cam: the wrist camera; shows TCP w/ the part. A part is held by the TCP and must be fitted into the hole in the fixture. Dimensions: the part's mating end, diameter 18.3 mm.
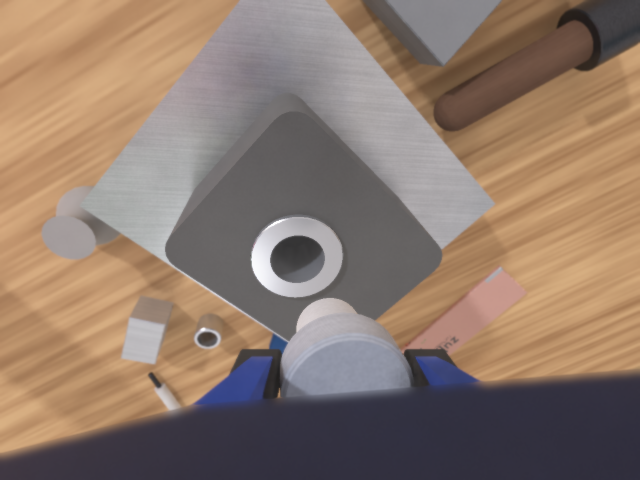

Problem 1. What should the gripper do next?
Tilt the part's tail end 14° away from the camera, pivoting on its tip. Shift the part 0.57 cm left and 0.11 cm away from the camera. Then slide it straight in.
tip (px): (328, 327)
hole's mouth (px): (297, 259)
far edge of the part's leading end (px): (333, 356)
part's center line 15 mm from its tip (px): (337, 358)
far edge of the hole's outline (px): (301, 282)
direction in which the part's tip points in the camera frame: [-0.11, -0.23, 0.97]
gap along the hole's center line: 3.90 cm
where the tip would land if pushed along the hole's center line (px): (313, 254)
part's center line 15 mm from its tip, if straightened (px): (337, 371)
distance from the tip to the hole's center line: 0.58 cm
